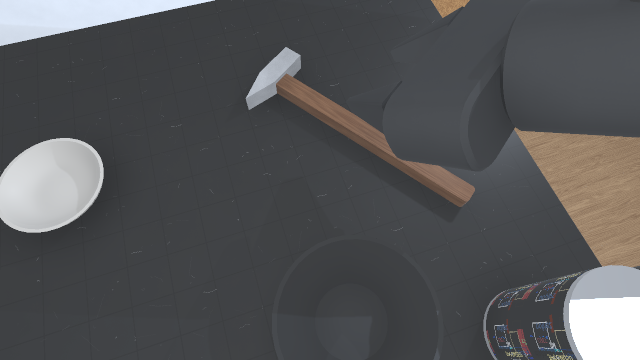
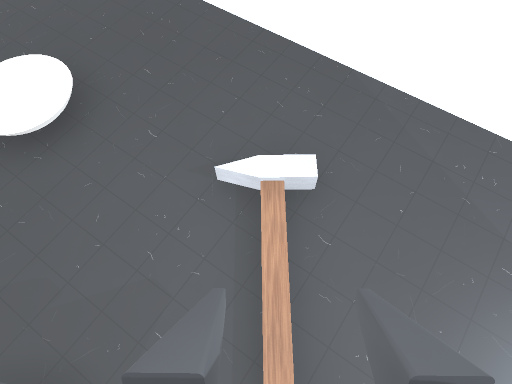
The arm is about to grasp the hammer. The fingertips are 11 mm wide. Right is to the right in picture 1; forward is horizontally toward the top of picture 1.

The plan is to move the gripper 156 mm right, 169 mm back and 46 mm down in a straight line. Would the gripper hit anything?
Yes
